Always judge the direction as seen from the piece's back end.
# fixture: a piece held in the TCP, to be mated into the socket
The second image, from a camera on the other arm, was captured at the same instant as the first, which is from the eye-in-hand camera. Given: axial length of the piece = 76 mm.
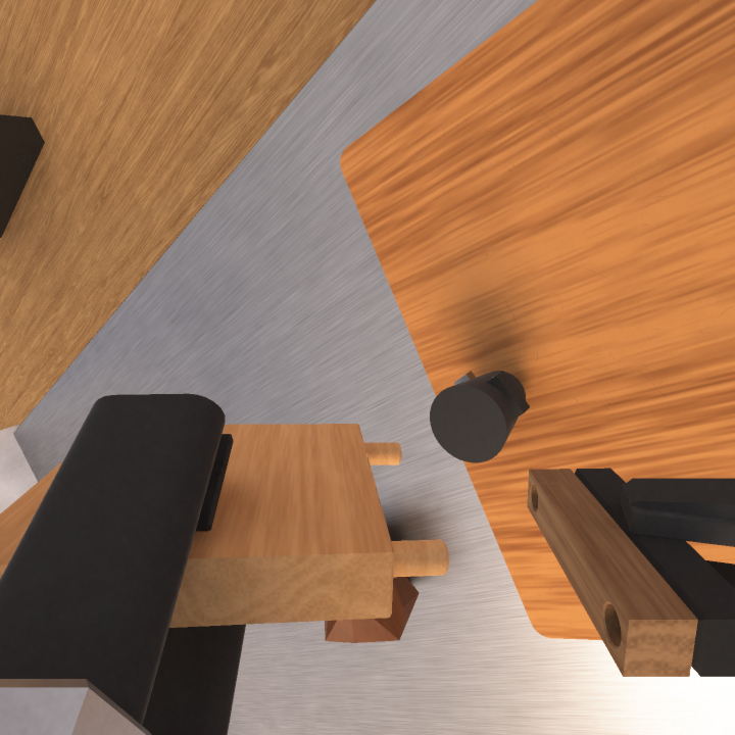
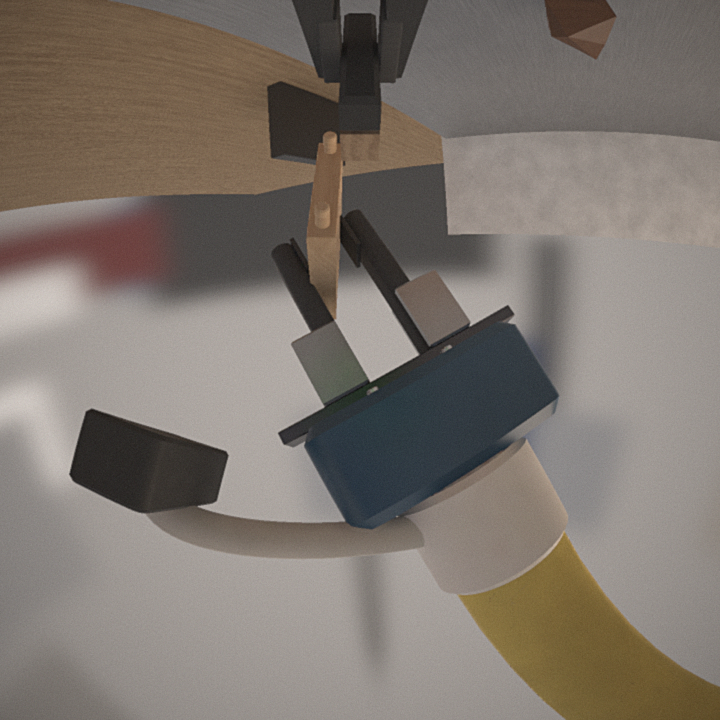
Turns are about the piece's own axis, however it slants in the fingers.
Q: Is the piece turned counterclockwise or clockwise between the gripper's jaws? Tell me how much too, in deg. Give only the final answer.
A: 30° counterclockwise
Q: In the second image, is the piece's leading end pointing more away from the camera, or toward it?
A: toward
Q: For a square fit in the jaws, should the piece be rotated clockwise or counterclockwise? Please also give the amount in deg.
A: 30° clockwise
